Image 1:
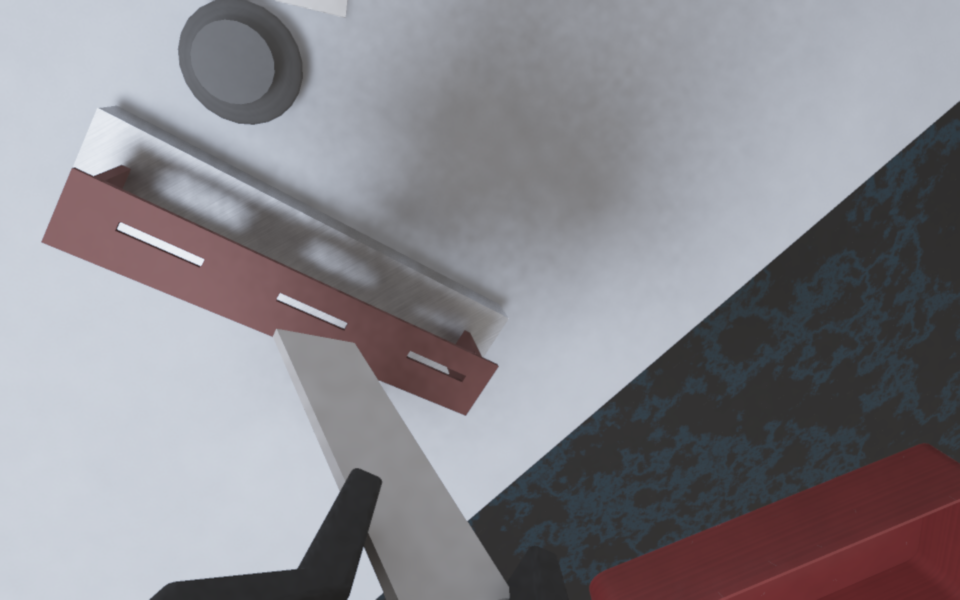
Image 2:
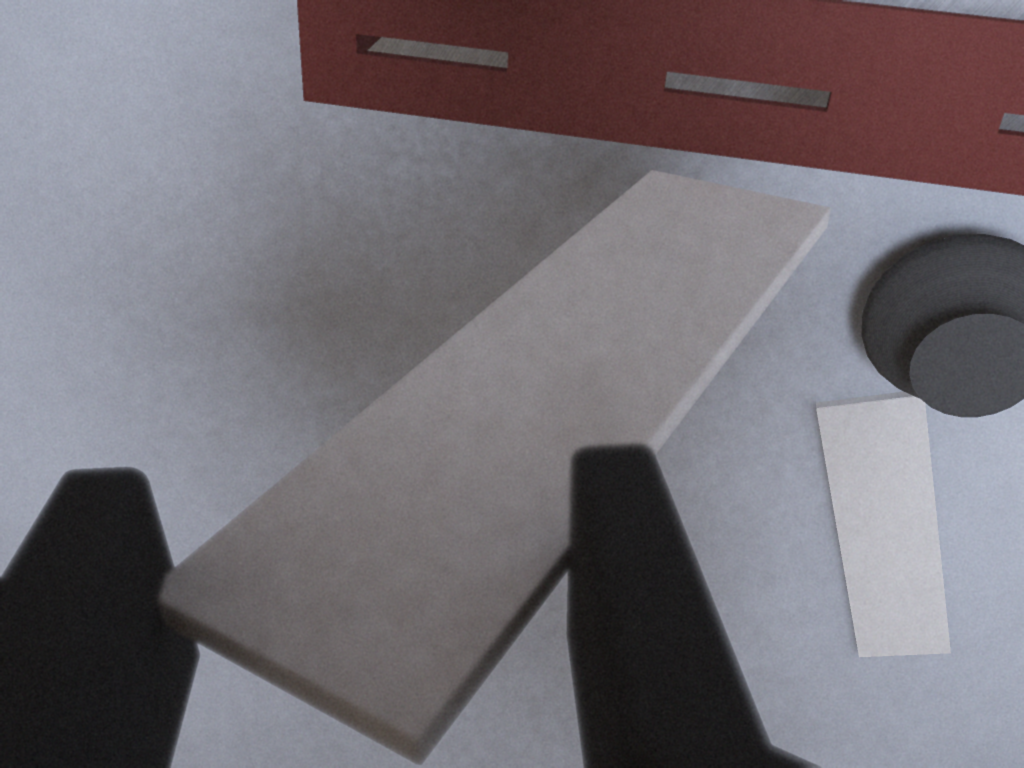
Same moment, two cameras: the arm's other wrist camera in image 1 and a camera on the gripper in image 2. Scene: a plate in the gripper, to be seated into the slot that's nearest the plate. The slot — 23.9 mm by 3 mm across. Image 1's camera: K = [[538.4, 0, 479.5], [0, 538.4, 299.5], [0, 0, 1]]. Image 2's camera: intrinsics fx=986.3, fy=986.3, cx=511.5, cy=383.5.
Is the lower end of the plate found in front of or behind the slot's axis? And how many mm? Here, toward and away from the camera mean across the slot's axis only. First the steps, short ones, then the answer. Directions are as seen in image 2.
Image 2: leading end at (737, 197), slot at (746, 91)
Image 1: leading end at (315, 339), slot at (313, 312)
Let g be the gap along the axis, d the offset away from image 2's camera, and s the offset to the right in image 2
s ≈ -0.9 mm
In image 2 it looks 12.8 mm out along the axis: 0.31 g + 0.95 d + 0.01 s = 12.8
In image 1 it looks 7.5 mm out along the axis: 0.4 g - 0.9 d - 0.16 s = 7.5
Solving: g = 28.1 mm, d = 4.3 mm
Answer: 4.3 mm behind
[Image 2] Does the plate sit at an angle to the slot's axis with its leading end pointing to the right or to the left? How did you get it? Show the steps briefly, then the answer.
Leading end at (737, 197)
50 mm back along its center line: (542, 397)
If it were straight, that would be at (729, 435)
The difference has a component of 189.2 px to the left
At about 11.27 px/mm, that's 189.2 / 11.27 = 16.8 mm
Its back end leans asin(16.8 / 50) = 20° that way, so its leading end points to the right
Answer: Right
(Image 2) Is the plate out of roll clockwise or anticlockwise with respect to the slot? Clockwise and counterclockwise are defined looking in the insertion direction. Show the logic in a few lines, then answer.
Across its leading end, its midline runs from (651, 178) to (829, 216)
Matched to the slot, that would run from (652, 172) to (827, 223)
So it's rolled about 4° anticlockwise
Answer: Anticlockwise
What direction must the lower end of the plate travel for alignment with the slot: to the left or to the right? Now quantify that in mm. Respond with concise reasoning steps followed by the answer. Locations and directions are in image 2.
Leading end at (737, 197), slot at (746, 91)
Gap along the axis ≈ 28.0 mm
Pushed straight in, it lands at (739, 119)
Its miss has a component of 6.1 px to the left
Scale that way ≈ 6.92 px/mm
Offset = 6.1 / 6.92 = 0.9 mm
Answer: 0.9 mm right
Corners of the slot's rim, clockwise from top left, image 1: (280, 293), (348, 323), (344, 330), (275, 301)
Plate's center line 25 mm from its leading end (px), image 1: (343, 392)
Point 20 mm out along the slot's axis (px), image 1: (309, 339)
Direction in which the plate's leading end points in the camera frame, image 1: [-0.50, -0.47, 0.72]
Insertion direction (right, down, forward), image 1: [-0.23, -0.37, 0.90]
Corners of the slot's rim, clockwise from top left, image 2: (666, 71), (832, 91), (826, 112), (663, 91)
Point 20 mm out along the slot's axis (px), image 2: (745, 141)
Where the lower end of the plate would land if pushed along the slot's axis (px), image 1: (319, 302)
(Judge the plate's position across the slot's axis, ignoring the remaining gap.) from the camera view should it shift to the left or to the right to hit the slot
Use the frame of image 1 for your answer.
to the left
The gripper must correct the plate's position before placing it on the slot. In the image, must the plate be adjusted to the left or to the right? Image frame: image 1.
To the left
